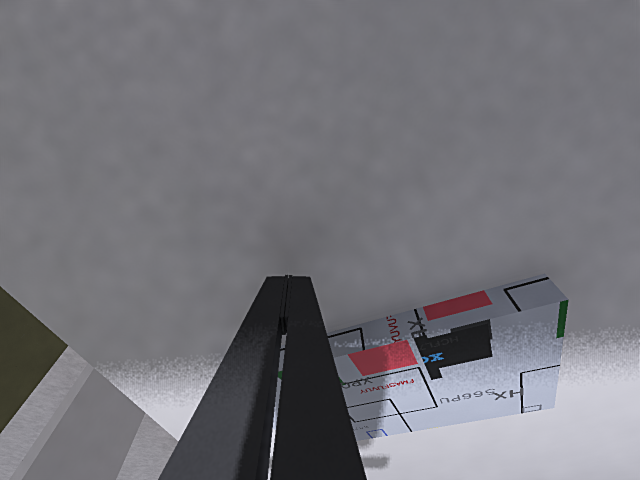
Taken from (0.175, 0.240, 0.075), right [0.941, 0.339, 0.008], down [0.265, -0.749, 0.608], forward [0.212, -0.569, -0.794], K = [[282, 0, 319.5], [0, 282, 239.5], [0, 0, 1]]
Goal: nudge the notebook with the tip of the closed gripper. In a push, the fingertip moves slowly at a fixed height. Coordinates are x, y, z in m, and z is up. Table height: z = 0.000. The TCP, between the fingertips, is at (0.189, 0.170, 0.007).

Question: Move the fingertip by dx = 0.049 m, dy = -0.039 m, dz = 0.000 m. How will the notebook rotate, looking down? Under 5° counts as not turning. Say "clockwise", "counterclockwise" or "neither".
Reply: neither

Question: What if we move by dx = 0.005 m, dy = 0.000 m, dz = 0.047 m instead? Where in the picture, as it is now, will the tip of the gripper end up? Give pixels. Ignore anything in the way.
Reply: (295, 453)
